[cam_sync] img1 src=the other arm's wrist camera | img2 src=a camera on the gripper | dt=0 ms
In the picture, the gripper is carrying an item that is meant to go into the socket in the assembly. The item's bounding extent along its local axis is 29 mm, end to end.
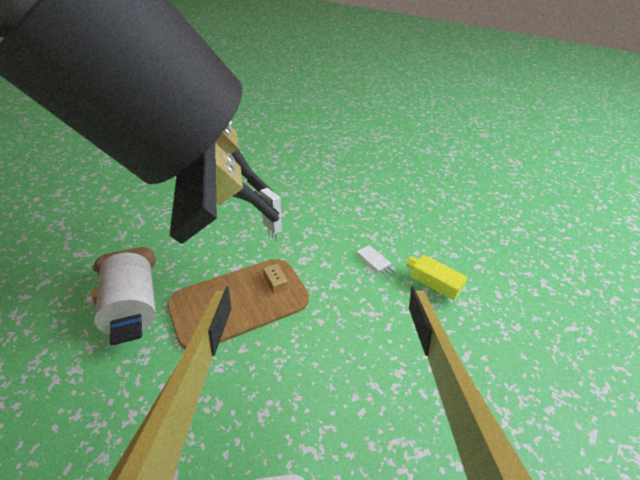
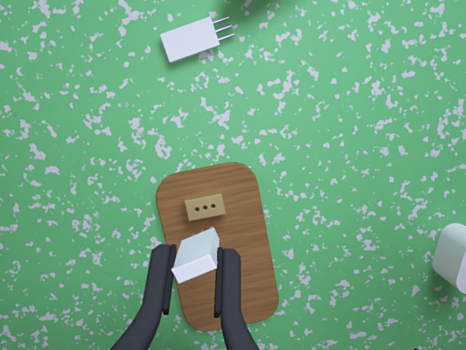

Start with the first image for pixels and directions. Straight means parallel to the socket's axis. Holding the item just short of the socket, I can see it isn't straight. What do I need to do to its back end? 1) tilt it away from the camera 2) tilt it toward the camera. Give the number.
2
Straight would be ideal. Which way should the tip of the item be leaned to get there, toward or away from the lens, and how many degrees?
Away from the lens, 2°
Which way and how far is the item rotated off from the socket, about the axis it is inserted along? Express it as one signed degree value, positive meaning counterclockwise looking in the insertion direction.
+13°
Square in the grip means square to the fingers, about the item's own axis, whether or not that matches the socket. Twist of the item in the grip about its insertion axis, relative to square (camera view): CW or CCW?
CCW
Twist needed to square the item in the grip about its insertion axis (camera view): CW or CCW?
CW
